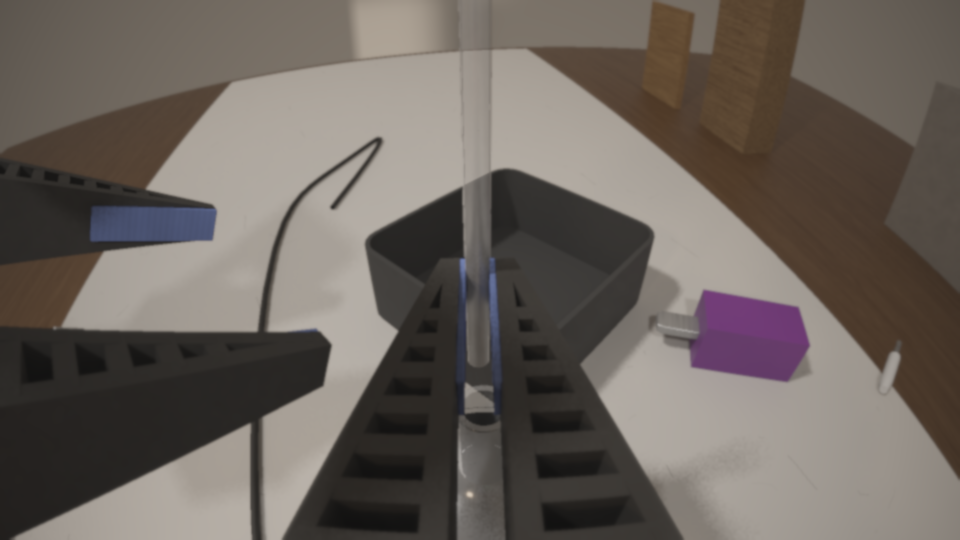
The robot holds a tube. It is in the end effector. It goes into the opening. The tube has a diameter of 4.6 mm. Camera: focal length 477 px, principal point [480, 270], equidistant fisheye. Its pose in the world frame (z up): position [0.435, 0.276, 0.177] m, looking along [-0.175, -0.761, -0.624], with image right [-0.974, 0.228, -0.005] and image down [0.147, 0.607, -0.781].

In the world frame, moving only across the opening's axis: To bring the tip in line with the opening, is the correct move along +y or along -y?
-y
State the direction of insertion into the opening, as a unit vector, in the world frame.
[0.00, 0.00, -1.00]
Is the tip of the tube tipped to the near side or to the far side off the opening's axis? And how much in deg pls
0°
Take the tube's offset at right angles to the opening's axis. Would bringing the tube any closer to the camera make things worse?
Yes
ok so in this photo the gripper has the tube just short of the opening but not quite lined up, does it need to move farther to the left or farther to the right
farther to the right
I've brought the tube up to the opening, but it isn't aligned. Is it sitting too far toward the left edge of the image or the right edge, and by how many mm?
The left edge, 1.2 mm
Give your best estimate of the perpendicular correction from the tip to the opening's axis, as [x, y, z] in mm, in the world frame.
[-1.7, -2.1, 0.0]
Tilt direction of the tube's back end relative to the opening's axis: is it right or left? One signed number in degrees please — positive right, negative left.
0
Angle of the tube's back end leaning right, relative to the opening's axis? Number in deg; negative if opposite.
0
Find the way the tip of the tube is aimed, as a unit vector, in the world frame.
[0.00, 0.00, -1.00]
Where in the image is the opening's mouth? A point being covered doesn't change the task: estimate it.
[483, 407]
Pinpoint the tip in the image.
[478, 359]
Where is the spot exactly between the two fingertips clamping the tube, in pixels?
[477, 274]
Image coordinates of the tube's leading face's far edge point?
[478, 351]
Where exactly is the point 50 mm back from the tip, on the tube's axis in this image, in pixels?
[476, 147]
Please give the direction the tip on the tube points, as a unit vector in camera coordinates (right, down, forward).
[0.00, 0.78, 0.62]
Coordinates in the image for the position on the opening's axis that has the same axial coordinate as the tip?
[483, 351]
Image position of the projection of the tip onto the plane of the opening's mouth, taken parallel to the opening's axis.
[479, 415]
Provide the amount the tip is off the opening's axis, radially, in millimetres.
2.7 mm
